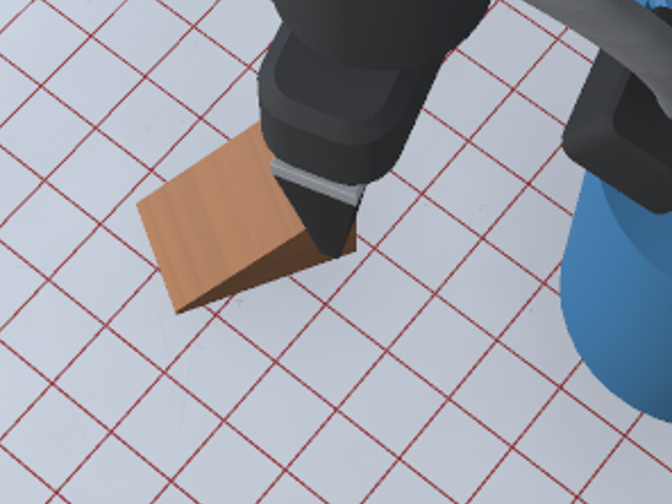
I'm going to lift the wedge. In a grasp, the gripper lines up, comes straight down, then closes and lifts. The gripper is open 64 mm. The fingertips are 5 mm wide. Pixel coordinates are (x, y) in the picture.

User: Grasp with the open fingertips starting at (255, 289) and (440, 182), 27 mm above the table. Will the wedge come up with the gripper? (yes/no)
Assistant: no
